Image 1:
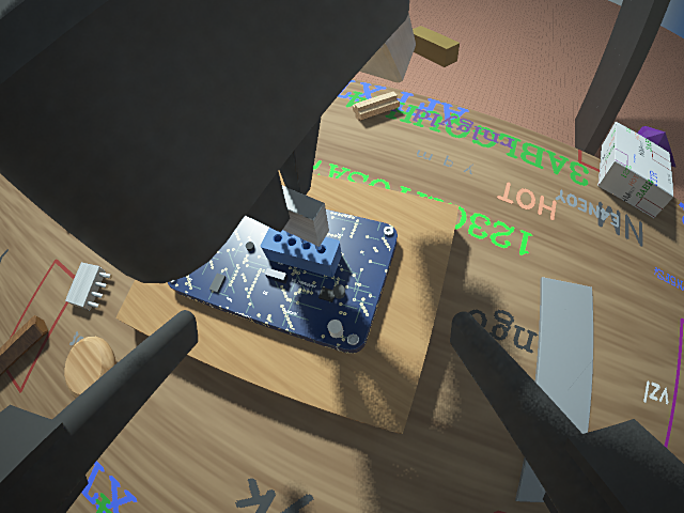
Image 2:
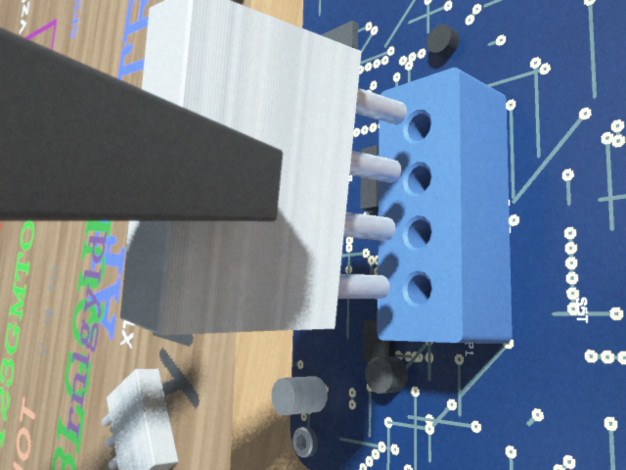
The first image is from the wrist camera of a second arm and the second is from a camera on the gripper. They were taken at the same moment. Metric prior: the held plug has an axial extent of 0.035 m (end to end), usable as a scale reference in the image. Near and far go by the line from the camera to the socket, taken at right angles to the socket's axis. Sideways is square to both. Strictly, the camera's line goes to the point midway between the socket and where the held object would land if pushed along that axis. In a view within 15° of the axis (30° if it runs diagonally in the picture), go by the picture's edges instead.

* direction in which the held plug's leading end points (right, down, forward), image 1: [0.05, 0.42, 0.91]
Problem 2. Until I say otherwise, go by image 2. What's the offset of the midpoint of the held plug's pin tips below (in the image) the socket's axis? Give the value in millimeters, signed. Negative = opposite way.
0
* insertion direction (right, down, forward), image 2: [0.72, 0.13, 0.68]
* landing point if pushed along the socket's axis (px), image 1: (299, 243)
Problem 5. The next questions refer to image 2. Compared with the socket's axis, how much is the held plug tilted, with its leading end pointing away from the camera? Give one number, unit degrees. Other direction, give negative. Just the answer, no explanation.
-1
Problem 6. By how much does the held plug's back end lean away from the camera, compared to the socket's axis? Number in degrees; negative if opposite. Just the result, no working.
1
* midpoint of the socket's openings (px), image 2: (417, 205)
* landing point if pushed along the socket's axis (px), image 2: (417, 207)
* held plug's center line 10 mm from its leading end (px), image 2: (336, 191)
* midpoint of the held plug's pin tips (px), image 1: (297, 237)
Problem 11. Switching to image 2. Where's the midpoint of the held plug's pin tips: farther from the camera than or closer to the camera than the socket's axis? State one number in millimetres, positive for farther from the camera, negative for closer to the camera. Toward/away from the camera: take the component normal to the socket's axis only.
0
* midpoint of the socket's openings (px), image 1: (299, 243)
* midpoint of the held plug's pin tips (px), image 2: (389, 200)
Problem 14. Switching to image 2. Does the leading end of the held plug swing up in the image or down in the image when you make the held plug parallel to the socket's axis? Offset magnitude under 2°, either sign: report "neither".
down
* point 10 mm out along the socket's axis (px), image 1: (295, 233)
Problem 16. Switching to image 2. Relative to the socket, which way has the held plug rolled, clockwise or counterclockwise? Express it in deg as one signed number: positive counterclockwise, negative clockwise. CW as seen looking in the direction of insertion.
-9
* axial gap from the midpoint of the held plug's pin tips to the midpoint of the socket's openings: 6 mm
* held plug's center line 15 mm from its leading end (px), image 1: (291, 221)
